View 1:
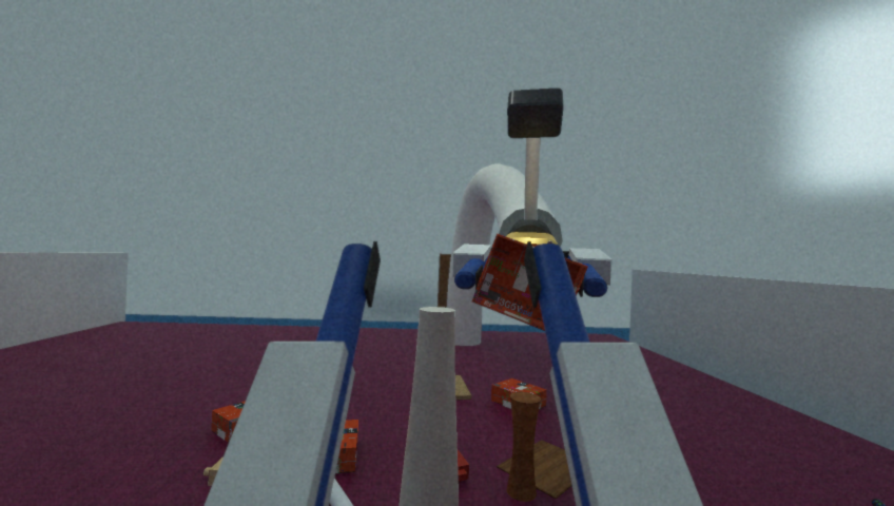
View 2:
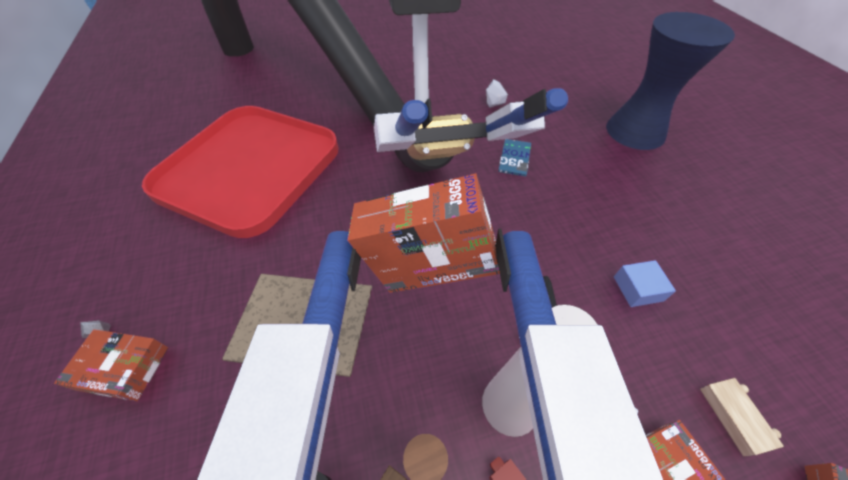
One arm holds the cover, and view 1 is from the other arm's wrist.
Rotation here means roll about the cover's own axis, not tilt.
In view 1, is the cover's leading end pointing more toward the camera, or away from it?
Toward
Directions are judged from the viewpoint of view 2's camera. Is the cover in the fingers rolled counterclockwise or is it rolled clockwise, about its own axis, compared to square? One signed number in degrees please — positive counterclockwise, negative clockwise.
18
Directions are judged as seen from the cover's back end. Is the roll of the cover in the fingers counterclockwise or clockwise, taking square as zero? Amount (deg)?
Counterclockwise, 18°
